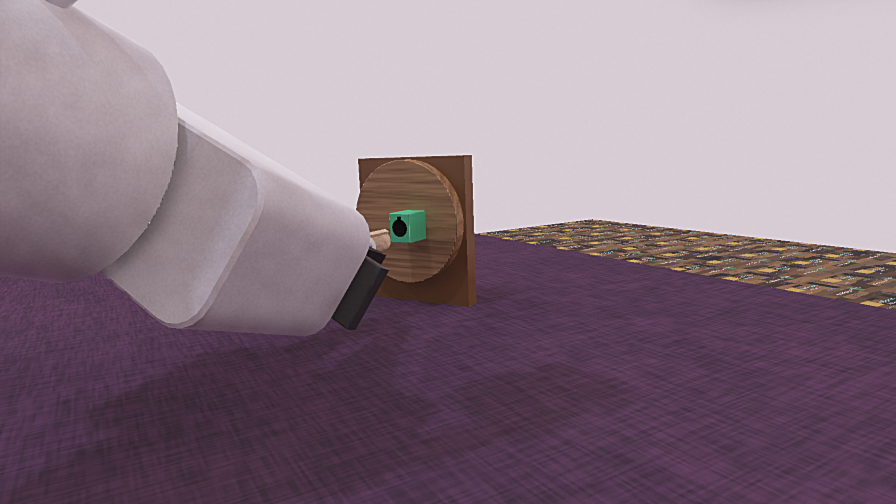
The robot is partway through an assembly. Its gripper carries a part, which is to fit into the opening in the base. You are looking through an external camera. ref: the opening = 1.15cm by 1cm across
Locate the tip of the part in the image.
[383, 240]
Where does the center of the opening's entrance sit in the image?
[399, 228]
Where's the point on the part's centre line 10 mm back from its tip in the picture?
[372, 243]
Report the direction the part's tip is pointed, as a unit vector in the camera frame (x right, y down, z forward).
[0.51, -0.16, 0.84]
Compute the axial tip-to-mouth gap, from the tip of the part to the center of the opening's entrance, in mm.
14.8
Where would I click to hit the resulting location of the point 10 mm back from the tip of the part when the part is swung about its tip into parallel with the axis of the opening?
[372, 243]
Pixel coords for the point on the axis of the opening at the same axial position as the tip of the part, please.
[383, 231]
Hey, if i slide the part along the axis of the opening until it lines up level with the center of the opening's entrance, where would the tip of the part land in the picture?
[399, 236]
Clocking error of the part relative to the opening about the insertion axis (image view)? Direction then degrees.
CW 25 deg
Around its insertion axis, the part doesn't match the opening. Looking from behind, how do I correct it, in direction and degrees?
Counter-clockwise by 25°
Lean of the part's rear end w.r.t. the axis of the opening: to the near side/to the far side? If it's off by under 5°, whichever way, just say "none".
none
